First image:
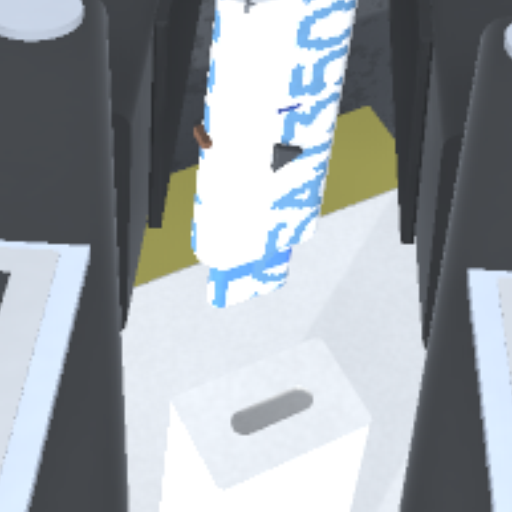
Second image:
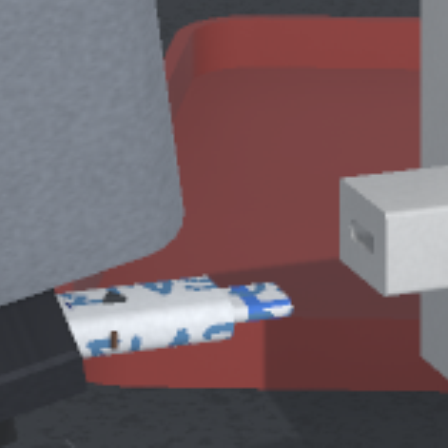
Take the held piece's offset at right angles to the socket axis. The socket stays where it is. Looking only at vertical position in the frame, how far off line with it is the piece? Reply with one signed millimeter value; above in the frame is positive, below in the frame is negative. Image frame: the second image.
-5.5 mm

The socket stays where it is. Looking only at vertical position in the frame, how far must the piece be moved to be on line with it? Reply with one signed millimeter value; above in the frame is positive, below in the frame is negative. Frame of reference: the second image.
+5.5 mm

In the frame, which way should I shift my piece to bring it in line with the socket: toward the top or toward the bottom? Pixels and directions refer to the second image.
top

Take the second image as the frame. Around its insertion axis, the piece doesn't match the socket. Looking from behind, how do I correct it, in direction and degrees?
Counter-clockwise by 3°

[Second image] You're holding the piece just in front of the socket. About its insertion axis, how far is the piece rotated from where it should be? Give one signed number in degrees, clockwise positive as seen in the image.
+3°

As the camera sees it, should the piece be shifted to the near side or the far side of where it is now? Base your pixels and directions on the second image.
the near side

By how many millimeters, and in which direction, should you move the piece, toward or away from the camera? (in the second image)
1.5 mm toward the camera
